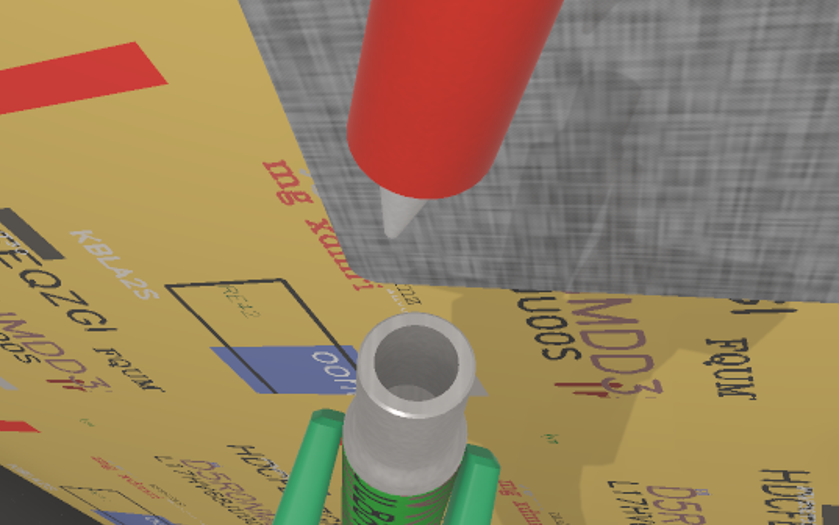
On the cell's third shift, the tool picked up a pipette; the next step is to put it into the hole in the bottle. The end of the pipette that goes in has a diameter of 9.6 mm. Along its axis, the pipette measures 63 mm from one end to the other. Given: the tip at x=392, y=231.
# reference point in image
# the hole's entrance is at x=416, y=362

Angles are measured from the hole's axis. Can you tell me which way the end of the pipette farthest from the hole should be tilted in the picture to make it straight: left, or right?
Left

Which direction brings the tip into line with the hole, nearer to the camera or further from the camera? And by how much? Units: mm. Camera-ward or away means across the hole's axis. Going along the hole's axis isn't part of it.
nearer, 14.7 mm

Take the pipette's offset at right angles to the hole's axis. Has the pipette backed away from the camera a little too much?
Yes

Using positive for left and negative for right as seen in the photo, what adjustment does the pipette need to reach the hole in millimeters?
-4.8 mm

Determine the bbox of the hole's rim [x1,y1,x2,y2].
[374, 325, 458, 401]

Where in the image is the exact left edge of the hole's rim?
x=374, y=357

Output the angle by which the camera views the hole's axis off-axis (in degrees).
25°

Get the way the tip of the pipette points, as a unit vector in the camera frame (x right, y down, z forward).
[-0.02, 0.37, 0.93]

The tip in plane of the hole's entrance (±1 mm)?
no

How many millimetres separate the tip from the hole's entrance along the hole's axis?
5.5 mm

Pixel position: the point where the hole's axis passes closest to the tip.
x=419, y=342

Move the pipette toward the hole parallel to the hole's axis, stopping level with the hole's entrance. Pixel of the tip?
x=390, y=254
